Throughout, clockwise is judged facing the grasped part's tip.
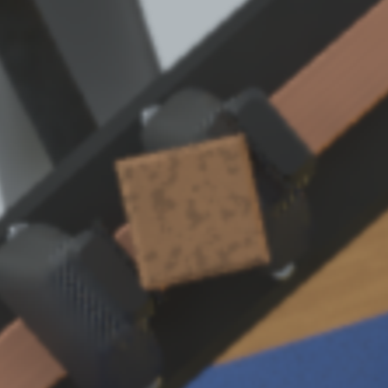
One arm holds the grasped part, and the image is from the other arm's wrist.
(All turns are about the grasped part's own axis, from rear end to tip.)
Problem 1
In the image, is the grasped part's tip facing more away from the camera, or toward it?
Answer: toward
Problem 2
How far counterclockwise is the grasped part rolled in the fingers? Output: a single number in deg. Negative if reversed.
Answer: -29
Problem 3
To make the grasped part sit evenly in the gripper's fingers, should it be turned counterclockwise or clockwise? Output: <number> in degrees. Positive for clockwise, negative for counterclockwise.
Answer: -29
